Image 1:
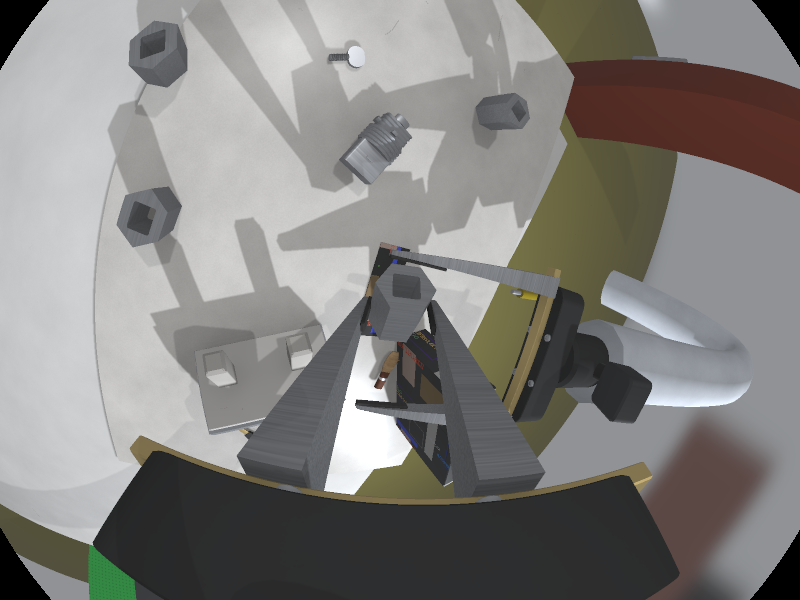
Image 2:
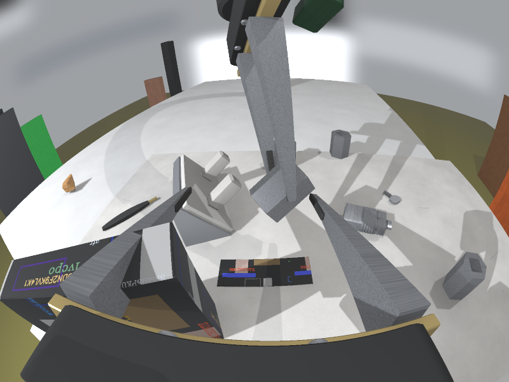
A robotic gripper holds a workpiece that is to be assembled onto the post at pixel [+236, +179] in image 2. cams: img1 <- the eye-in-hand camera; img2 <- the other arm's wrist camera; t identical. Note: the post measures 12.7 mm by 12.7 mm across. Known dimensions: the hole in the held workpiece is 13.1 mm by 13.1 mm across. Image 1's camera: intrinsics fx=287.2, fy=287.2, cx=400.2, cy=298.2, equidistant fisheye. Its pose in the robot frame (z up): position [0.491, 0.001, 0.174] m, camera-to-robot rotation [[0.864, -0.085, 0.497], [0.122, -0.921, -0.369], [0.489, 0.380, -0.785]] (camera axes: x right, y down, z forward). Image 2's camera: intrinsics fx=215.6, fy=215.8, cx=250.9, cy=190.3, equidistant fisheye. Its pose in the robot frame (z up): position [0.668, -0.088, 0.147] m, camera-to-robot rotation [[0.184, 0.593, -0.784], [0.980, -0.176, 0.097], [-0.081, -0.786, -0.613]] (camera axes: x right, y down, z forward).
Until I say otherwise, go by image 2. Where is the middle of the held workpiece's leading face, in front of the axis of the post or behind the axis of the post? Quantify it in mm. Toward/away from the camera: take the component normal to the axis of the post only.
in front, 43.4 mm
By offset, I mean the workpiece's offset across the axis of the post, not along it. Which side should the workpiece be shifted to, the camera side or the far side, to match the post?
The far side, 43.4 mm.
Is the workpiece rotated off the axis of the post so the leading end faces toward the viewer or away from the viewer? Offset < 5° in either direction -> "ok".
toward
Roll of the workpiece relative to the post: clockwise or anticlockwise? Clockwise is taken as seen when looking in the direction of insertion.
clockwise
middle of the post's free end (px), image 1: [299, 343]
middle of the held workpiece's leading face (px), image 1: [393, 320]
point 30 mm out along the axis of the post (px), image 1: [299, 320]
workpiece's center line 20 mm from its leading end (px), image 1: [400, 301]
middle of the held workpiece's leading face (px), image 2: [262, 206]
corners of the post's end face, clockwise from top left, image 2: [230, 173], [239, 179], [242, 185], [233, 179]
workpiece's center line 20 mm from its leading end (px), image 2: [285, 185]
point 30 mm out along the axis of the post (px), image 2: [261, 154]
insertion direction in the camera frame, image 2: [-0.70, 0.68, 0.24]
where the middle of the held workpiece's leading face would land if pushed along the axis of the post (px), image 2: [250, 217]
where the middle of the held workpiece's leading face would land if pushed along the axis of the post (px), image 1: [387, 328]
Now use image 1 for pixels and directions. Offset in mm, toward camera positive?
-30.0 mm
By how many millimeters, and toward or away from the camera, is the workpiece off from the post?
30.0 mm away from the camera.
